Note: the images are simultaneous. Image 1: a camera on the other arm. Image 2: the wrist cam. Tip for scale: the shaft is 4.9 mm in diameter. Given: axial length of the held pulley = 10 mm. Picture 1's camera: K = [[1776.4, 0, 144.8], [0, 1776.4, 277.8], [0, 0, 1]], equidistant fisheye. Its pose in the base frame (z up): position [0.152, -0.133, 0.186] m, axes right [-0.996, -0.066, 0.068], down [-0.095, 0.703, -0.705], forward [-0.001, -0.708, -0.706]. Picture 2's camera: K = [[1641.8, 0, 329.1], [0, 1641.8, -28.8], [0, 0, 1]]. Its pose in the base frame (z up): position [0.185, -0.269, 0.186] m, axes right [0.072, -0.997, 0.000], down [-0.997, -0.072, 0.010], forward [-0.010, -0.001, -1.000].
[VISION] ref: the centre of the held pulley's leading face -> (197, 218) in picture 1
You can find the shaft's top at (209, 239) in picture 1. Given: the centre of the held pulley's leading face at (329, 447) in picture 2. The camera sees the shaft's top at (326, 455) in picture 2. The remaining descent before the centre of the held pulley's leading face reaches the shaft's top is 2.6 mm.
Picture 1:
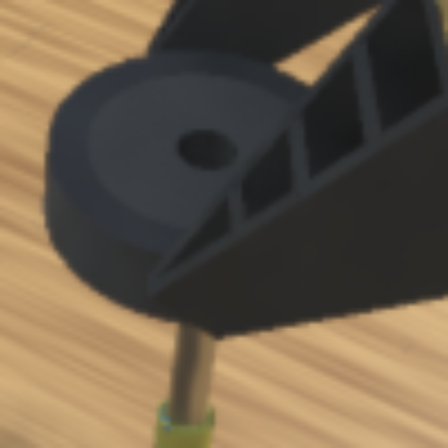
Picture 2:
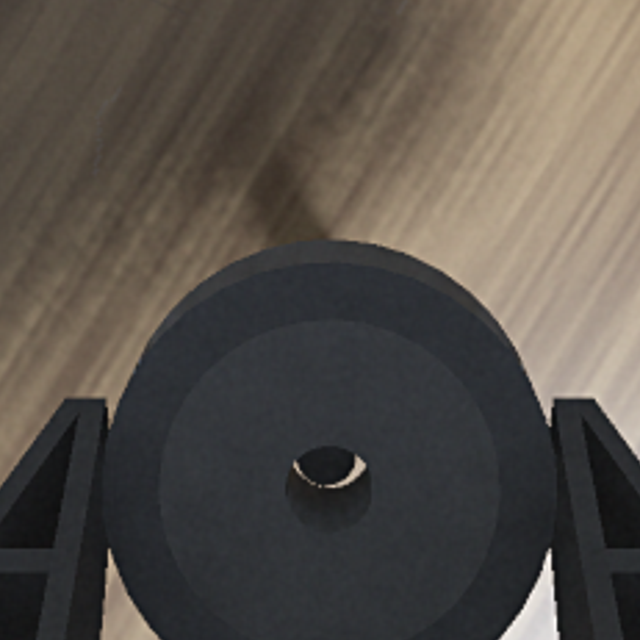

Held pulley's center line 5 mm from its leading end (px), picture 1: (202, 184)
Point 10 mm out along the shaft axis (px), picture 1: (217, 169)
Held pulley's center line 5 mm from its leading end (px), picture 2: (329, 467)
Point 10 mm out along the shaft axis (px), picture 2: (325, 497)
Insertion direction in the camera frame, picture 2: [0.00, -0.01, 1.00]
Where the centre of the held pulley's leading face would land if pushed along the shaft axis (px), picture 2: (329, 437)
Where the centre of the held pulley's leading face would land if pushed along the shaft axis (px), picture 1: (195, 236)
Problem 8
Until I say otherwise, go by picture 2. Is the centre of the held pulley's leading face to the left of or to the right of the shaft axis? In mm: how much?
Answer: Right, 0.3 mm
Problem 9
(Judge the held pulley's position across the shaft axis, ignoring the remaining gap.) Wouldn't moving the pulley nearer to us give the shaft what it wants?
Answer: No
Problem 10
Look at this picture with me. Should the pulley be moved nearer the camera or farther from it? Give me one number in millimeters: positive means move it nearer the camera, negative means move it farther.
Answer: -1.5 mm
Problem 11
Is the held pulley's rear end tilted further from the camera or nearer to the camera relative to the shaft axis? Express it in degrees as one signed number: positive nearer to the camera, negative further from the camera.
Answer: -1
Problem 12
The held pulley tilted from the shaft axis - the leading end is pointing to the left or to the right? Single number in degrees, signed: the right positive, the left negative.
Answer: 0
